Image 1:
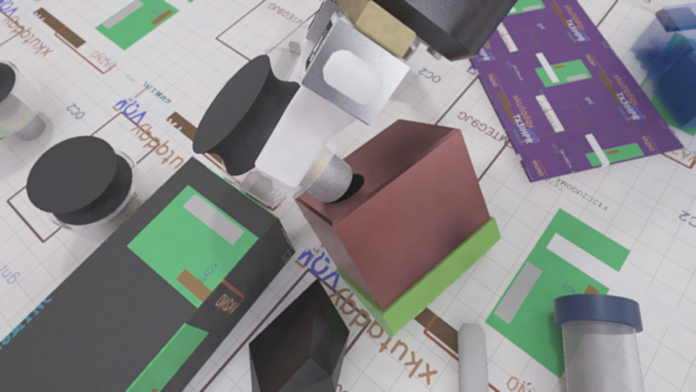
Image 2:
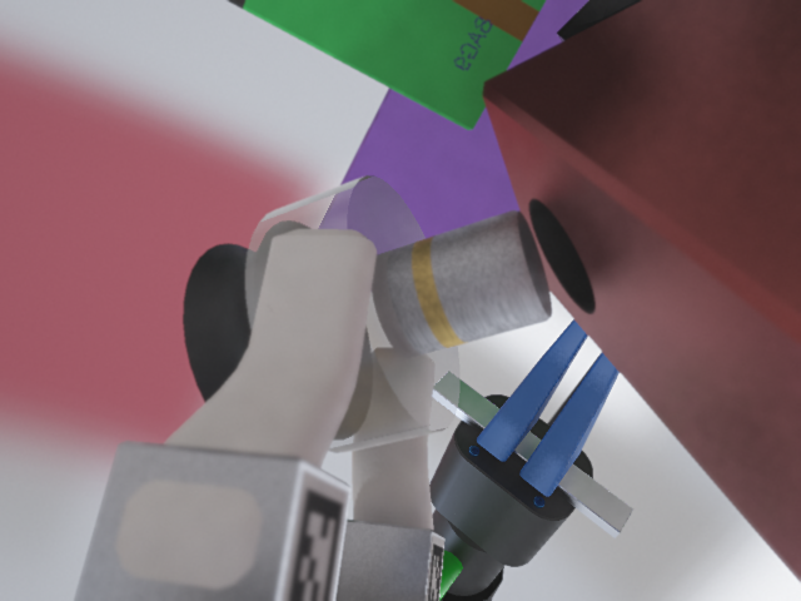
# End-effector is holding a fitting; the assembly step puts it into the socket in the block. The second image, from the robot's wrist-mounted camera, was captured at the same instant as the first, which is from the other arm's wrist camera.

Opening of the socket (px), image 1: (342, 188)
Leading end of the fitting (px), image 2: (535, 264)
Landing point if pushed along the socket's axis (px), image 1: (339, 190)
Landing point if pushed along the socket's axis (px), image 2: (556, 253)
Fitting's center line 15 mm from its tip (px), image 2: (448, 289)
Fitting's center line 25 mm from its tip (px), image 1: (291, 150)
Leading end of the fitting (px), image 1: (335, 183)
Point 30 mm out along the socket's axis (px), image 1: (309, 126)
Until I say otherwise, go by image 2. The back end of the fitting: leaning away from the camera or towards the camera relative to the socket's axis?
Away
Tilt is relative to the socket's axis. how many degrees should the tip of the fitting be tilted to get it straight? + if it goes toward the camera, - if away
-19.3°
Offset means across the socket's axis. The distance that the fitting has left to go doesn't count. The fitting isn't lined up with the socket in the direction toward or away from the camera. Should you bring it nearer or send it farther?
Nearer
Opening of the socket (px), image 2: (560, 256)
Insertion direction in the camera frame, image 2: [0.89, -0.45, 0.00]
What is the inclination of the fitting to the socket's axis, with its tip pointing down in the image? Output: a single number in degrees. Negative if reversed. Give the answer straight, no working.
10.7
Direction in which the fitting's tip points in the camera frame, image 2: [0.90, -0.27, -0.34]
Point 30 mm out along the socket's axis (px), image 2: (390, 343)
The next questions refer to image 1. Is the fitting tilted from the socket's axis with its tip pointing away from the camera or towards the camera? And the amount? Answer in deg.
10.2° away
